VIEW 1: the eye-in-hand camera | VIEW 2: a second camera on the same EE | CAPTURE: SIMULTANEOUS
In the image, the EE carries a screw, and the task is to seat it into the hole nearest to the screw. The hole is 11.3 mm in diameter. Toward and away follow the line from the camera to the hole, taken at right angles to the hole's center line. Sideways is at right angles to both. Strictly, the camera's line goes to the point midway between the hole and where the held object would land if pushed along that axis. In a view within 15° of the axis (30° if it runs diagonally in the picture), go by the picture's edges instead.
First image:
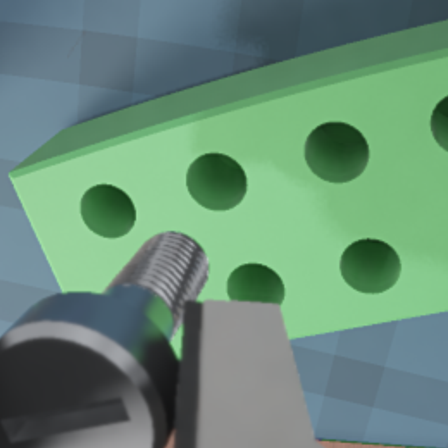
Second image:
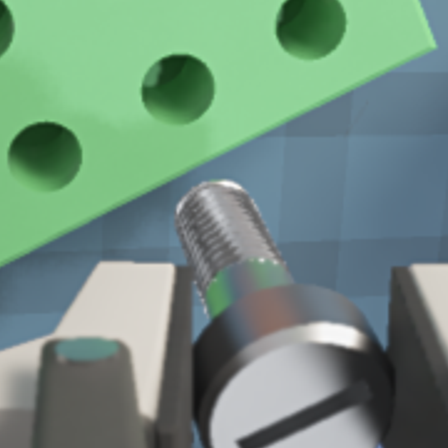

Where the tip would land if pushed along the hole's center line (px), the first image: x=235, y=163
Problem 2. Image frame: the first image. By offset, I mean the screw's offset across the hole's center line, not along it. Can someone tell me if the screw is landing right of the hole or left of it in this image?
It's landing right of it.
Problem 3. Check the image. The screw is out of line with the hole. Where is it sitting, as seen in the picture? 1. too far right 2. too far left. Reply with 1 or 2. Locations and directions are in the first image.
1
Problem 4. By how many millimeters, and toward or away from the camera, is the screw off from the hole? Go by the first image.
5 mm toward the camera.
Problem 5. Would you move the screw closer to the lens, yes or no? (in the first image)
No
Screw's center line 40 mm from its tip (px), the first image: x=64, y=419
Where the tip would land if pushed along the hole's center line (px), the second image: x=158, y=117
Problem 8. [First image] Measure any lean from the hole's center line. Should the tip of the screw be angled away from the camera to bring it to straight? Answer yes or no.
no
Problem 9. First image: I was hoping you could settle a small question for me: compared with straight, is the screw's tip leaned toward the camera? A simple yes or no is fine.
No
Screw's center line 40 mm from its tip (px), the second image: x=302, y=417
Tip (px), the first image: x=174, y=264
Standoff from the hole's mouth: 40 mm
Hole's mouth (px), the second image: x=178, y=89
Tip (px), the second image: x=213, y=215
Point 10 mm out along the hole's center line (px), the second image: x=191, y=108
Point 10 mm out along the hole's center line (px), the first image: x=203, y=203
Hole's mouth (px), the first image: x=216, y=182
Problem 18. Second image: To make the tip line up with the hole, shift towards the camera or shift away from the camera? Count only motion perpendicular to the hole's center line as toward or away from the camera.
Towards
